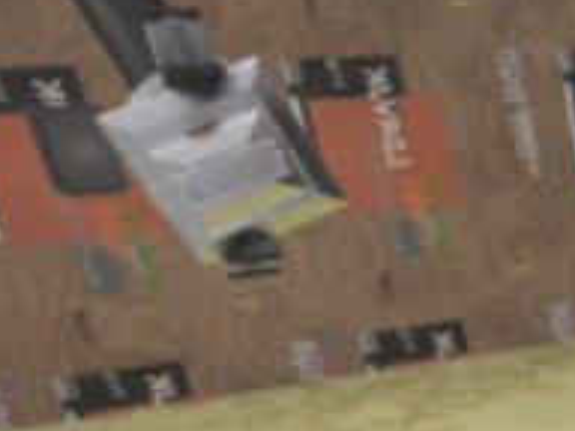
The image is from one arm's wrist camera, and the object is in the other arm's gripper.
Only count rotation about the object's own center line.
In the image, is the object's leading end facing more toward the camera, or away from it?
toward
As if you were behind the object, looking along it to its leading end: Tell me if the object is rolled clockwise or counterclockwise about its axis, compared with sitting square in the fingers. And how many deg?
clockwise, 18 degrees
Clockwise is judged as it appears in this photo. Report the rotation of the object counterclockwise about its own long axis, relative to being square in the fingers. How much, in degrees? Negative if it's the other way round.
18
